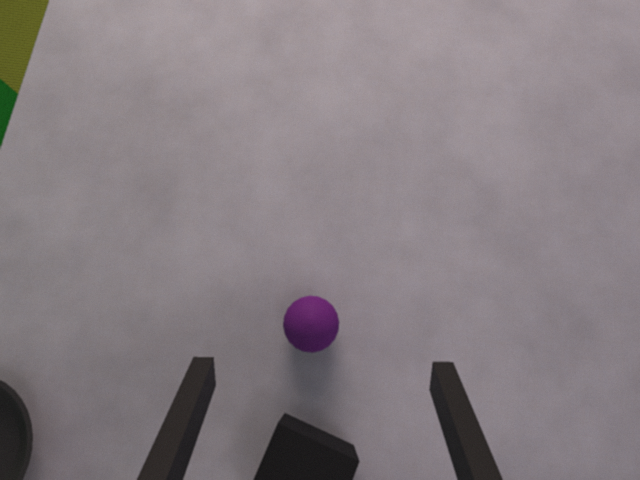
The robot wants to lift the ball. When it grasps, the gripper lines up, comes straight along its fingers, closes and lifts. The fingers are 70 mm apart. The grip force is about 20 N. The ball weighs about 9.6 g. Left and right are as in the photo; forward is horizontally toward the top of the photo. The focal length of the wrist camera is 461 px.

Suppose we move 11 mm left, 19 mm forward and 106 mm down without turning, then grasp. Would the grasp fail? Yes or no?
No

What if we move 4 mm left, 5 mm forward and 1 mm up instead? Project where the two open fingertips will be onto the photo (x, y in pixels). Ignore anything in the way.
[204, 354] and [419, 358]

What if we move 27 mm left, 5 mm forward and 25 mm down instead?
[160, 356] and [345, 360]

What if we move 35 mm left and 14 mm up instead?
[85, 372] and [321, 377]

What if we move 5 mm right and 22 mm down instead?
[243, 369] and [431, 373]
